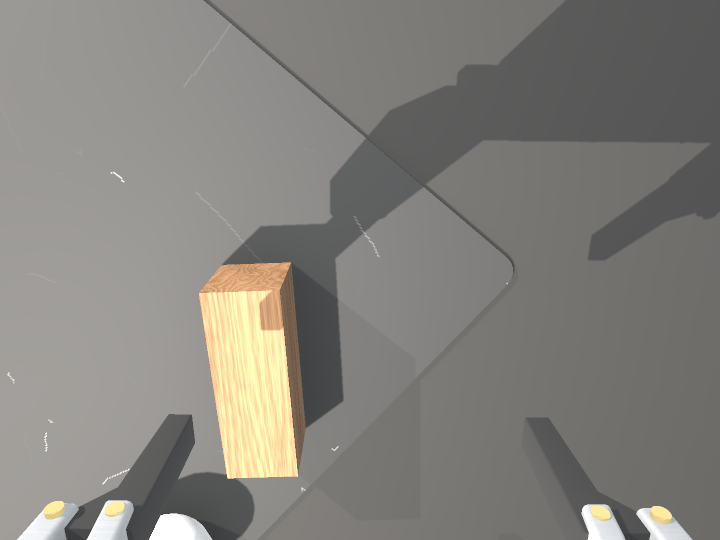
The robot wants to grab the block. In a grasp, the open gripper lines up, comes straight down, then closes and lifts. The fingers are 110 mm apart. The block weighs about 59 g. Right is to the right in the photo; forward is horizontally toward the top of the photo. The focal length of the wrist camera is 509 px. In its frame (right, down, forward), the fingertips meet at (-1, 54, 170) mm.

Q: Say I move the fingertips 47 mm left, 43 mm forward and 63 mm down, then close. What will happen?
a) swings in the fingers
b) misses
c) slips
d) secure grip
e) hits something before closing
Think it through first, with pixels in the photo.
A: Open fingertips: (116, 250) and (376, 252)
Their height above the table: 14 mm
Way in: clear.
Between the pads: nothing. They close 4 mm to the side of it.
Answer: b
